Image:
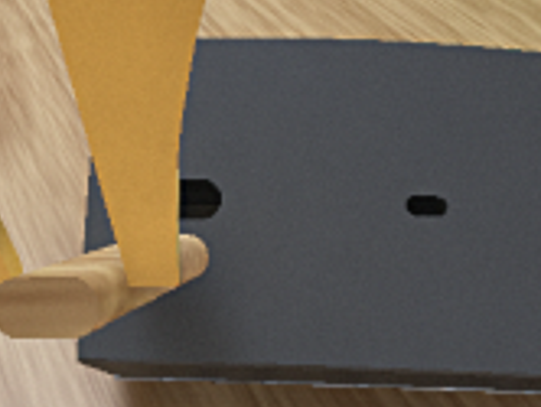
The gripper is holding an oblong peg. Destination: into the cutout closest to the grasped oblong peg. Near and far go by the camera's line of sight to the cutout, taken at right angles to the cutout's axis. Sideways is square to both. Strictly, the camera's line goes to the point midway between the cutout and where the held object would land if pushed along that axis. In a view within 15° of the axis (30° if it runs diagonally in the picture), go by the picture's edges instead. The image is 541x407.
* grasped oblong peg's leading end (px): [166, 257]
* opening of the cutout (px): [179, 199]
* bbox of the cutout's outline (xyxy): [138, 178, 221, 220]
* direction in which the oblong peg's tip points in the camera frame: [0.22, -0.30, 0.93]
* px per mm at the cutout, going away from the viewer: 4.9
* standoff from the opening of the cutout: 3 mm
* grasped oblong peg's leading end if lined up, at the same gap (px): [177, 194]
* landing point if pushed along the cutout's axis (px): [169, 261]
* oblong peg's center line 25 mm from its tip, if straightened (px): [140, 222]
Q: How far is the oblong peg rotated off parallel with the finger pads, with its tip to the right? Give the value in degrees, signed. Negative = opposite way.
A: 12
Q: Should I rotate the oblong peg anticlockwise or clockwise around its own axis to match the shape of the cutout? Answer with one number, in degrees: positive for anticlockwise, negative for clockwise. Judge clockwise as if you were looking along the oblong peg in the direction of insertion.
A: -2
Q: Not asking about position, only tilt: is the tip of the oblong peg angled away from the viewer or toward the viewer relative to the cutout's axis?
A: away
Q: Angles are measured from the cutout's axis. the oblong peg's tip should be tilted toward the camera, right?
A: yes
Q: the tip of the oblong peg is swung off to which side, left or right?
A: right
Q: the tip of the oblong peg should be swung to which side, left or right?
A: left
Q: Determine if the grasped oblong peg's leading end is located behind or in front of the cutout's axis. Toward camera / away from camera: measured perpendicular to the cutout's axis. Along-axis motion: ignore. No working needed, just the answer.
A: in front
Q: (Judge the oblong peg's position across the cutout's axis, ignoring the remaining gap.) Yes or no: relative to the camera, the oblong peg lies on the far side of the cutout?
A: No
